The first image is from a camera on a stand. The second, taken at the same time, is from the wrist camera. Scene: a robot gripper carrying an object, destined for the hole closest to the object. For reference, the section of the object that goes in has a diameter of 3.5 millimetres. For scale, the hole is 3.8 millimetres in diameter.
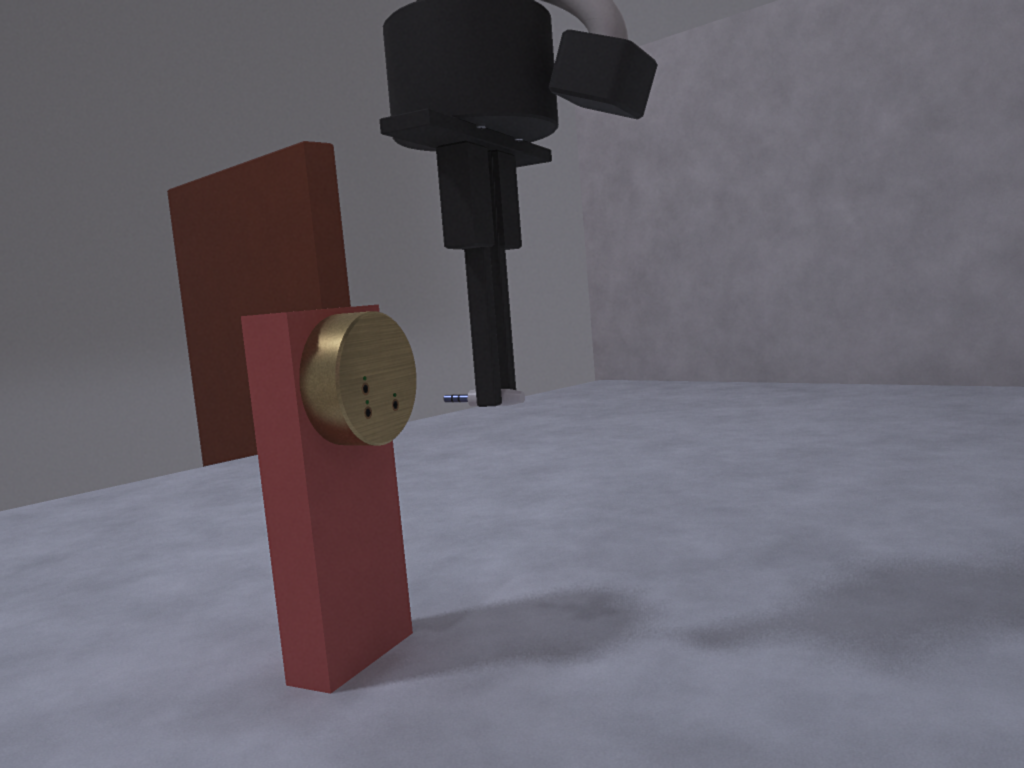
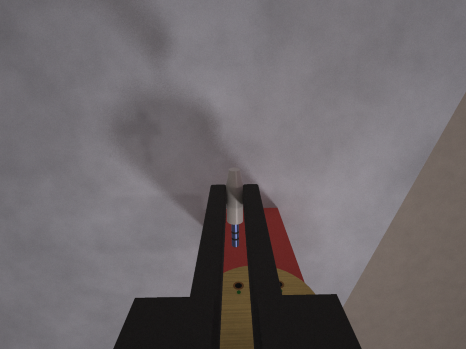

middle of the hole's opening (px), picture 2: (238,285)
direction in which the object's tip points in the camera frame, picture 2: [0.01, 0.94, 0.35]
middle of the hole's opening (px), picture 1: (395,404)

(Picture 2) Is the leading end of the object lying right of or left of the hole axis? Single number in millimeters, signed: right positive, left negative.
-1.3

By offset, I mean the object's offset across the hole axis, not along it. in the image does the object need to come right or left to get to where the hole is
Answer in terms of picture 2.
right
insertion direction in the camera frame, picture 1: [-0.89, 0.03, 0.45]
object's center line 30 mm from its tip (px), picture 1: (503,397)

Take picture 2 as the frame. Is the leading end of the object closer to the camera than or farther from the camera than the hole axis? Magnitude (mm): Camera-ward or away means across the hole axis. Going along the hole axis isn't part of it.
closer, 2.3 mm

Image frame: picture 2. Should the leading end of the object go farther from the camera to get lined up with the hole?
yes
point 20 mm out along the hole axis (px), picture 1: (431,404)
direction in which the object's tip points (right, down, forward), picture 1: [-0.89, 0.03, 0.45]
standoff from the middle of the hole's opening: 26.3 mm
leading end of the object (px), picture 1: (444,398)
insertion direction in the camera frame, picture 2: [0.01, 0.94, 0.35]
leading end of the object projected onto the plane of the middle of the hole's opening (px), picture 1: (396,399)
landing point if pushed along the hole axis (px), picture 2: (236,288)
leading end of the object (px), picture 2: (235,245)
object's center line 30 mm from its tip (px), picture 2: (234,188)
